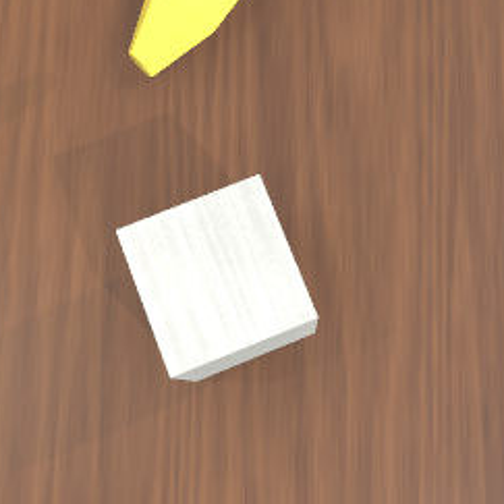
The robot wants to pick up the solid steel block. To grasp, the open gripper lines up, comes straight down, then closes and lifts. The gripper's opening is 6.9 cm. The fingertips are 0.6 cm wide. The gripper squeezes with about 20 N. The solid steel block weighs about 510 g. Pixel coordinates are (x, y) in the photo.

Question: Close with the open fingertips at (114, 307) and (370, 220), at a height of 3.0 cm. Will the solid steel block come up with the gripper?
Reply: Yes
